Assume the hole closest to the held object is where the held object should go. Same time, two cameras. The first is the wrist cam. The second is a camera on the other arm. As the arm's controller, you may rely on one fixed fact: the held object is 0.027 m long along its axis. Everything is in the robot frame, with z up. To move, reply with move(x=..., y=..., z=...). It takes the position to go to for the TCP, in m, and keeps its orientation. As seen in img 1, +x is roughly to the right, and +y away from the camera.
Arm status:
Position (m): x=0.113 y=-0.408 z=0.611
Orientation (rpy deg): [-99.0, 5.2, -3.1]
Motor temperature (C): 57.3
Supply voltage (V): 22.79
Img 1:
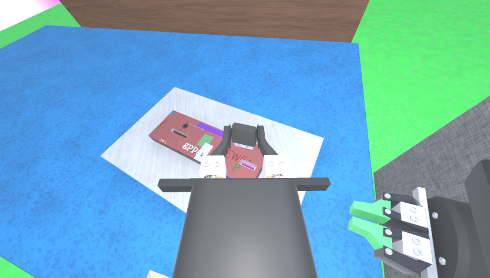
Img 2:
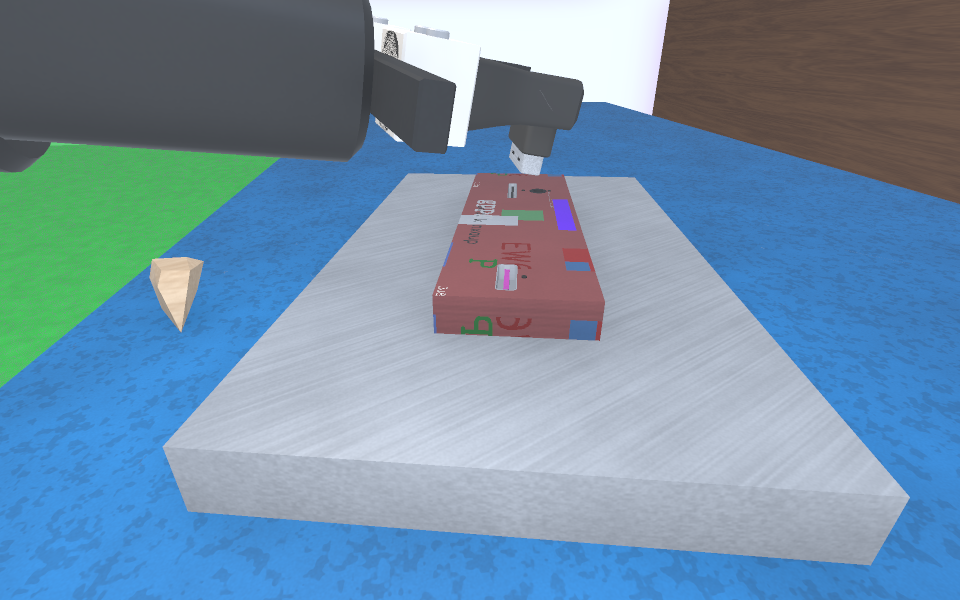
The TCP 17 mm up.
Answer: move(x=0.113, y=-0.408, z=0.628)
